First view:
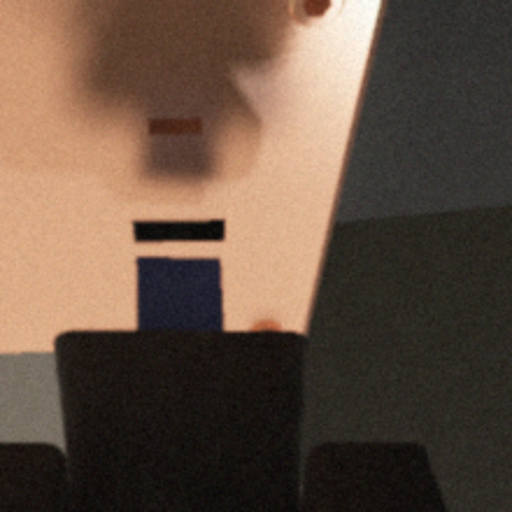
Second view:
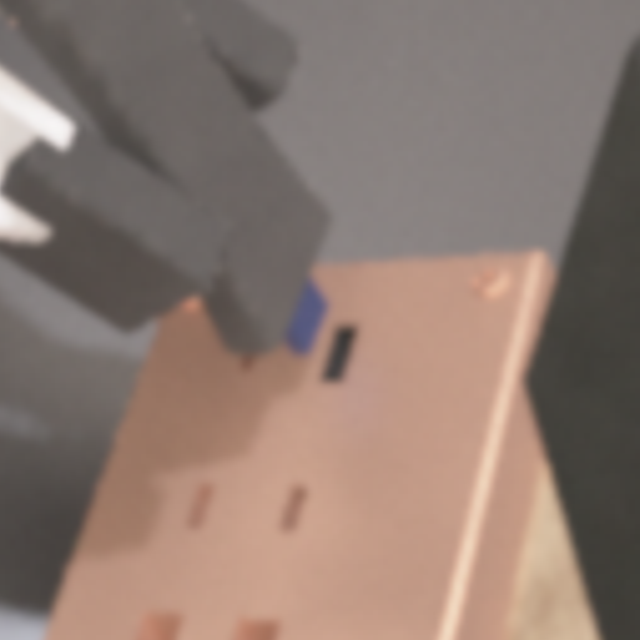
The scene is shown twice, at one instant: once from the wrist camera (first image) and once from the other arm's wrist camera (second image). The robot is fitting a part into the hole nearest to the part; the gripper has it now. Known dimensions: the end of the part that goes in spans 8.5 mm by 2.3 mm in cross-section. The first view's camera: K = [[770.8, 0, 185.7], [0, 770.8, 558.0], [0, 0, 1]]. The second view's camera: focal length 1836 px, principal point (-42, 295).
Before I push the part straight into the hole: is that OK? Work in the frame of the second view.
No. Swing the part's back end 2° toward the camera, pivoting on its tip. Roll it 4° counterclockwise, as seen from its back end. Move the part 1.4 mm right and 1.1 mm toward the camera. Then guide it straight in.
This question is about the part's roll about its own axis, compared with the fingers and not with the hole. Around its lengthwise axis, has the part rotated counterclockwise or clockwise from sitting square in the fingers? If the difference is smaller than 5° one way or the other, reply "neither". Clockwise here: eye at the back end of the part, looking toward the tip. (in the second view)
neither
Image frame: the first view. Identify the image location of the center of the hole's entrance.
(179, 231)
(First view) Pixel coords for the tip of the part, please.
(178, 263)
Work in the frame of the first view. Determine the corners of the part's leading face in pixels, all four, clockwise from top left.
(137, 256), (219, 257), (217, 271), (137, 270)
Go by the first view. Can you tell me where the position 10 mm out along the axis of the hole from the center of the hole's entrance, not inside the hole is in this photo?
(178, 314)
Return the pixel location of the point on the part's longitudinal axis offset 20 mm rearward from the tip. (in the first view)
(183, 444)
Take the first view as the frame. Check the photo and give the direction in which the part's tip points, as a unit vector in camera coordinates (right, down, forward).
[-0.03, -0.95, 0.30]
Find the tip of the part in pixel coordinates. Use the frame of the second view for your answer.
(312, 330)
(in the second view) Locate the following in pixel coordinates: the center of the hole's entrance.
(339, 354)
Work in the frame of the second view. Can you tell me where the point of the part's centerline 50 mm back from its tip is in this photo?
(137, 63)
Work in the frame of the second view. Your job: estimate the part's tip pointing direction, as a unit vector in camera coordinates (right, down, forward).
[0.52, 0.63, 0.58]
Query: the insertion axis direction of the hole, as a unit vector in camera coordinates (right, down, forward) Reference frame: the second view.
[0.51, 0.61, 0.61]
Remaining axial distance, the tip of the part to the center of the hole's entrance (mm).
5.3 mm
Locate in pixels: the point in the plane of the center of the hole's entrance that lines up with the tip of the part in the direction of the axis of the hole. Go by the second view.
(327, 354)
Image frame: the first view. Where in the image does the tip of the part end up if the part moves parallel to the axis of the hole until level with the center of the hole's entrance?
(178, 219)
